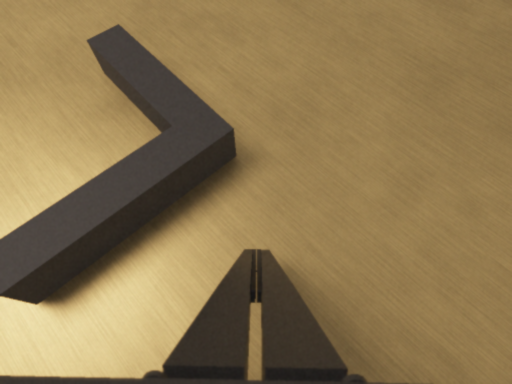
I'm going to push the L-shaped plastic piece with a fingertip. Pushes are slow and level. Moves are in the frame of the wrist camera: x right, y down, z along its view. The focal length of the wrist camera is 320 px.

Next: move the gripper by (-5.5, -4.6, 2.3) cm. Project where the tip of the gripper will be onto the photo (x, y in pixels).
(151, 158)

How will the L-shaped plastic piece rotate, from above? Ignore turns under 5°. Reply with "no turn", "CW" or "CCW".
no turn

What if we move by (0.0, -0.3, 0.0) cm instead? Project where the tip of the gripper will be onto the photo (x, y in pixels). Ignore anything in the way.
(256, 247)

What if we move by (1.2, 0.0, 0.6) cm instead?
(281, 251)

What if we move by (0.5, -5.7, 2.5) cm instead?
(266, 137)

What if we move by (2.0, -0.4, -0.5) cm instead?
(302, 246)

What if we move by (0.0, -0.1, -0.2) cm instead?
(256, 252)
